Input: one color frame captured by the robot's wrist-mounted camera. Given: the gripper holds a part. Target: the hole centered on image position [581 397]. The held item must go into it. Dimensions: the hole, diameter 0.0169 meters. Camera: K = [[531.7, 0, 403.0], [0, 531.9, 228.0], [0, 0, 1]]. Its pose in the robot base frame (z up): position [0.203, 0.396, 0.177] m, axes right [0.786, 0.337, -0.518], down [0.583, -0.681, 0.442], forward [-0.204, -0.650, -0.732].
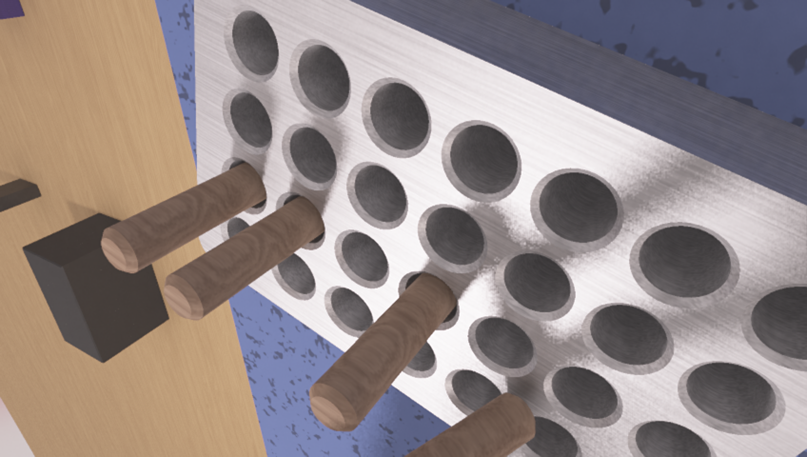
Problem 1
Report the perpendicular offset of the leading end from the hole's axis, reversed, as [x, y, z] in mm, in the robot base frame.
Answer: [8.3, 14.6, 0.0]

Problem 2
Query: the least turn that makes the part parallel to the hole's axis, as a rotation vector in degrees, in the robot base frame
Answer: [-16, 22, 0]

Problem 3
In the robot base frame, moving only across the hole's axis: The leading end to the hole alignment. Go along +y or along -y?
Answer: +y

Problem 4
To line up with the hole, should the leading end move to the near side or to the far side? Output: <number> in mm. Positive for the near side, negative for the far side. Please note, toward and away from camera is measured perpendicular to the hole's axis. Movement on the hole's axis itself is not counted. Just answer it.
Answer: +12.0

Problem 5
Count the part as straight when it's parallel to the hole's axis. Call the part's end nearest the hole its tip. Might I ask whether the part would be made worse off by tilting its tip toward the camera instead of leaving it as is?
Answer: Yes

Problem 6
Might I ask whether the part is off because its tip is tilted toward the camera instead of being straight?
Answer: Yes
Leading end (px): (522, 411)
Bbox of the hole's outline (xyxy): [549, 370, 616, 423]
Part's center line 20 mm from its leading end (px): (464, 450)
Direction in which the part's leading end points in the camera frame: [0.84, -0.36, 0.40]
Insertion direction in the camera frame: [0.52, -0.44, 0.73]
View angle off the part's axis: 65°
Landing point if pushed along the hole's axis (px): (527, 403)
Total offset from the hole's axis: 16.8 mm
